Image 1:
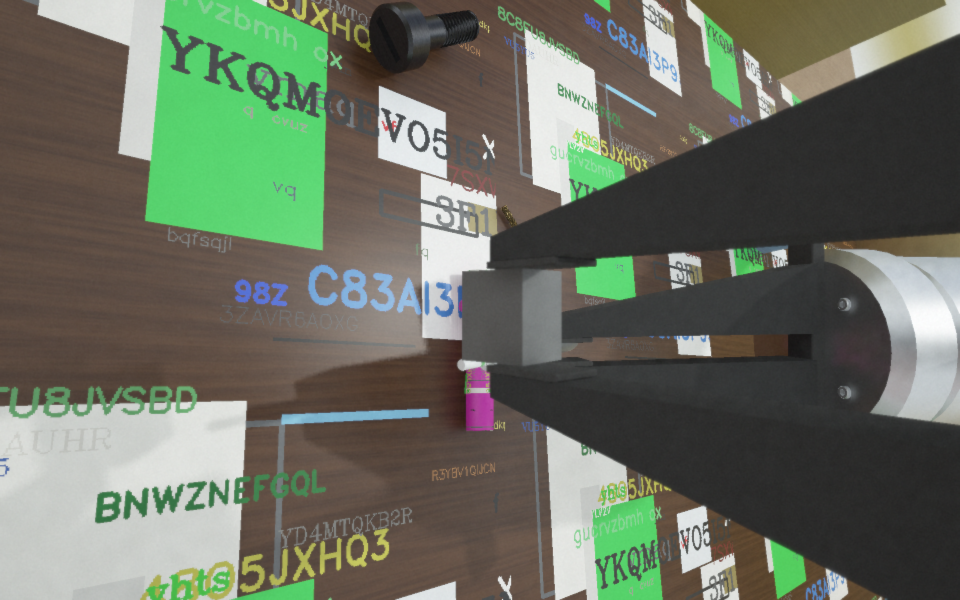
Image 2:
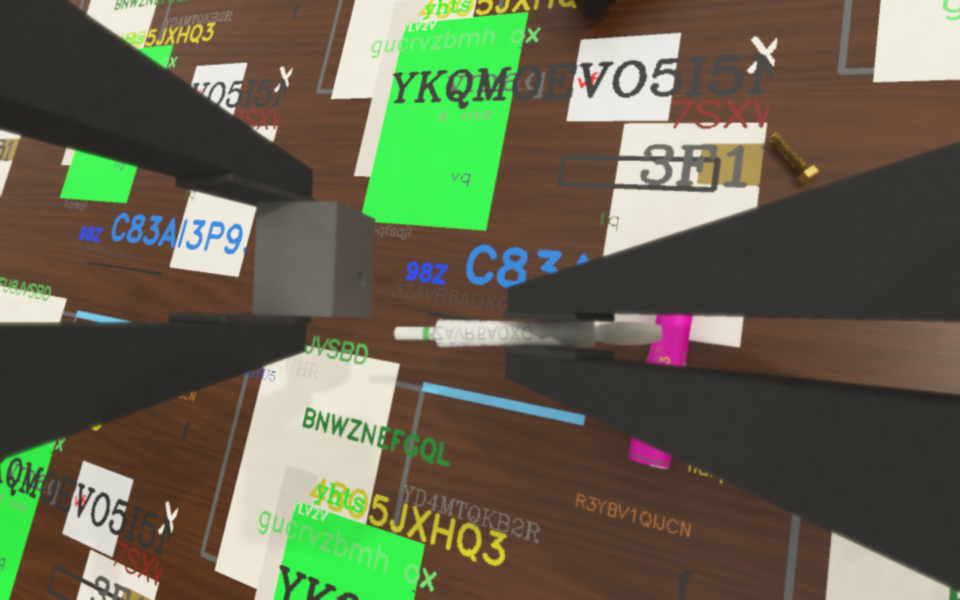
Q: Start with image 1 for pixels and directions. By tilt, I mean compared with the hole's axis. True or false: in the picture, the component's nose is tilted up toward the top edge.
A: False
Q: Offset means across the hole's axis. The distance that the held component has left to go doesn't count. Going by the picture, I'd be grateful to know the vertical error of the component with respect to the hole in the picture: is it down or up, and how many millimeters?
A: Down, 9.6 mm
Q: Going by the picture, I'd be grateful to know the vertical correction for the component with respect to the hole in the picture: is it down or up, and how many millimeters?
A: Up, 9.6 mm
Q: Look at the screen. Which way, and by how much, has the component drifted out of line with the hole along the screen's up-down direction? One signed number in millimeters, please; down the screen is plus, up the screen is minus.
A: +9.6 mm
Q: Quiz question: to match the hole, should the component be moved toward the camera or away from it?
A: Toward it
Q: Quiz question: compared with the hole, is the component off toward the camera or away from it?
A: Away from it
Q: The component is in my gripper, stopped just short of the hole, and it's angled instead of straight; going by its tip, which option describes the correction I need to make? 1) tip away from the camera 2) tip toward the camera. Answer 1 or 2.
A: 2
